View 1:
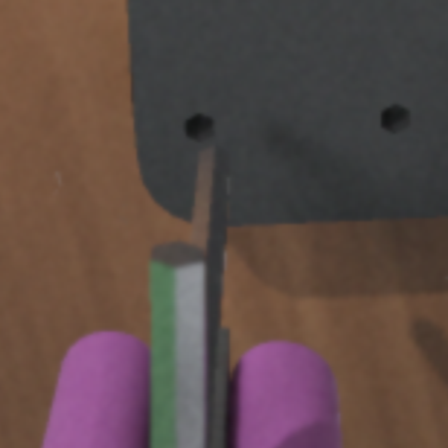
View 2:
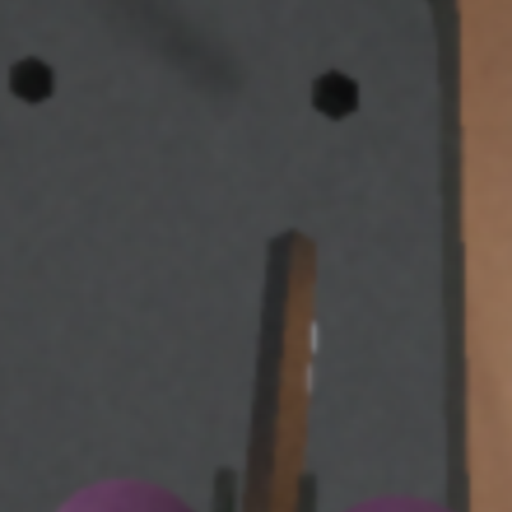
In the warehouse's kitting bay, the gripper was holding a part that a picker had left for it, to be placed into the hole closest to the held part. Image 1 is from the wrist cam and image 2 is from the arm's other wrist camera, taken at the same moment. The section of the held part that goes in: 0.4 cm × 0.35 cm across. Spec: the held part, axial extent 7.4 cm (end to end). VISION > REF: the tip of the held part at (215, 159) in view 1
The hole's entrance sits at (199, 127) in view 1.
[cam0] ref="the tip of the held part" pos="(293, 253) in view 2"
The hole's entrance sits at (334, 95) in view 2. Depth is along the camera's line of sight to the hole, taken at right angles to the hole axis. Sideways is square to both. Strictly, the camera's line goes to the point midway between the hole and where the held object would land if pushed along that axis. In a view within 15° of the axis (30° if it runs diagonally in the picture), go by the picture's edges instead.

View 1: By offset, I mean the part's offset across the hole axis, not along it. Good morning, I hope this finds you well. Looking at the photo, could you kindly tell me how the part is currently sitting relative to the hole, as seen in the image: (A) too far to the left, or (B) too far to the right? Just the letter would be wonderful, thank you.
B
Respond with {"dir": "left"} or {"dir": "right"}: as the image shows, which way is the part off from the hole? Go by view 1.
{"dir": "right"}
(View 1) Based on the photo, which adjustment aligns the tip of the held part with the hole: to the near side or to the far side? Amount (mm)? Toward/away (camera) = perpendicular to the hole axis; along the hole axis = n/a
Far side, 5.9 mm
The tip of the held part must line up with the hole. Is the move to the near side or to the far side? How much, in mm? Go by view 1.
Far side, 5.9 mm
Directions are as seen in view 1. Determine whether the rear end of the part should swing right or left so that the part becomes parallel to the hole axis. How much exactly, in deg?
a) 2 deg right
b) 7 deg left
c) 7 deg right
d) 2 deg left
c
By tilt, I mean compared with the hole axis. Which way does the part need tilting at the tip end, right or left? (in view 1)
Left
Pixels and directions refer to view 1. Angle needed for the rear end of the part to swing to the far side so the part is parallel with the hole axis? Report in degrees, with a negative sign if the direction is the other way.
6
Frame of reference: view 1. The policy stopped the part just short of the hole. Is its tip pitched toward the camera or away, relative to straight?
Its tip is pitched away from the camera.
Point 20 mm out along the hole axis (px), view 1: (215, 211)
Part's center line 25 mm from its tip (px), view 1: (206, 266)
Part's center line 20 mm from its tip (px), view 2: (282, 390)
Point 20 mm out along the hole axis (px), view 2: (293, 175)
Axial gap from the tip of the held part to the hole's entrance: 19.1 mm
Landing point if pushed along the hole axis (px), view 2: (333, 169)
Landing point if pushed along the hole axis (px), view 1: (200, 84)
